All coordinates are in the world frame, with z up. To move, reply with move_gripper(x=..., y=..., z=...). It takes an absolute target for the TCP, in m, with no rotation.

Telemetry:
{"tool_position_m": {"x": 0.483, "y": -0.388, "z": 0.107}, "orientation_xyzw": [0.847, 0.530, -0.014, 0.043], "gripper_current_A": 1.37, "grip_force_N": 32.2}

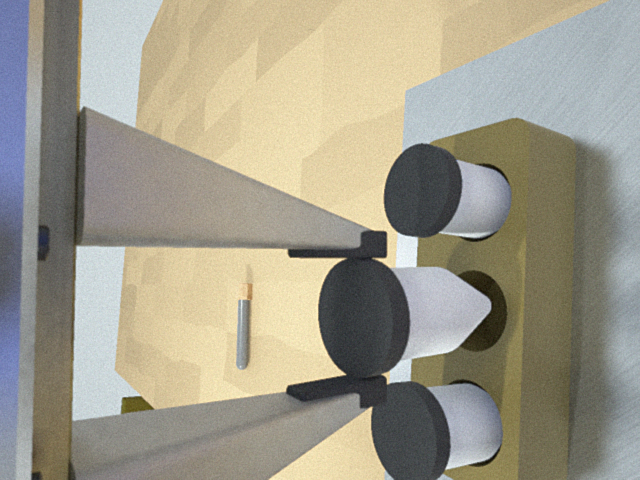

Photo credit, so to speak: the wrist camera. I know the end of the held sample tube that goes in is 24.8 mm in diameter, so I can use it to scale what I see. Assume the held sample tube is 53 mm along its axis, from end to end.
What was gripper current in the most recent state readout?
1.37 A

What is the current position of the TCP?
{"x": 0.483, "y": -0.388, "z": 0.107}
